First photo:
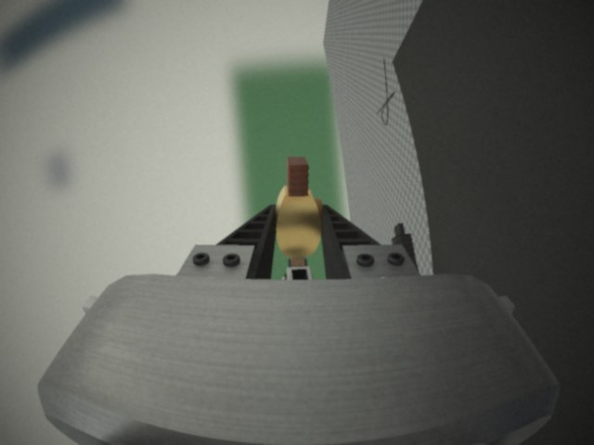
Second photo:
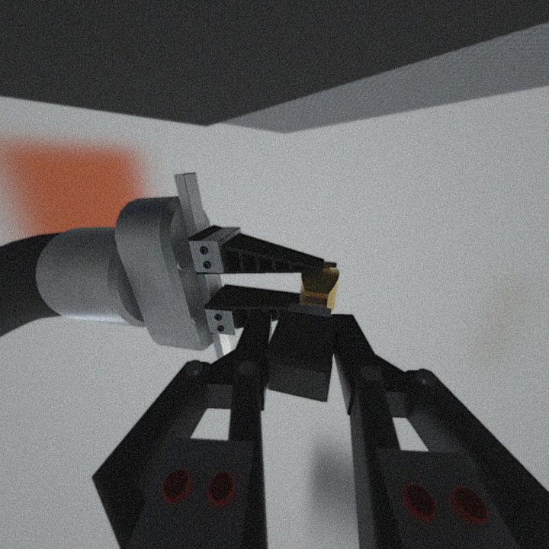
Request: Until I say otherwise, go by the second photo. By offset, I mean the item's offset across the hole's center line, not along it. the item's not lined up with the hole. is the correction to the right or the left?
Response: to the left

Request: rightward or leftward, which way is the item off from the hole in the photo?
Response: rightward

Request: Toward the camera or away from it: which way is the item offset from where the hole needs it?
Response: Away
